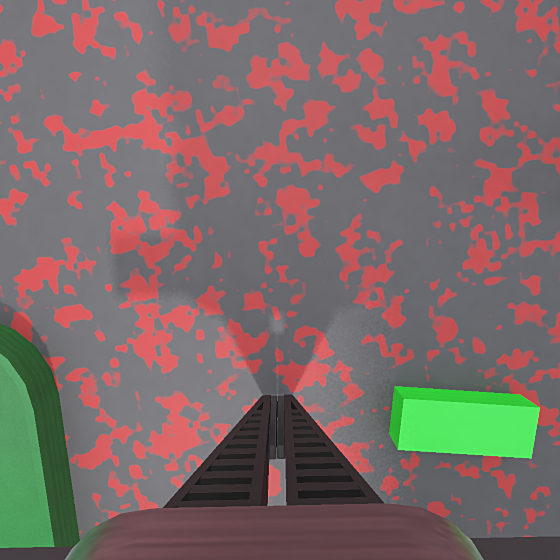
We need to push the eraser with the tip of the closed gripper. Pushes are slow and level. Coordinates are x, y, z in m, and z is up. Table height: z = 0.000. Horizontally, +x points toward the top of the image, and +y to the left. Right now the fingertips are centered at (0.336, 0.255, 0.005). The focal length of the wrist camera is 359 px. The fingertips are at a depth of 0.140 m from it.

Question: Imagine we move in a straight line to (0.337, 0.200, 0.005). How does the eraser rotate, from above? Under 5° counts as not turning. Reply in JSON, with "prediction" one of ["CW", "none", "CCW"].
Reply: {"prediction": "CW"}

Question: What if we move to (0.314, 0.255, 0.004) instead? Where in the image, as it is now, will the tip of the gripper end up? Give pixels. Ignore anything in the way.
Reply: (277, 454)

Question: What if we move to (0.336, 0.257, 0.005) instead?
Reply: (272, 401)

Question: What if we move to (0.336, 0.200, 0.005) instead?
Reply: (419, 401)
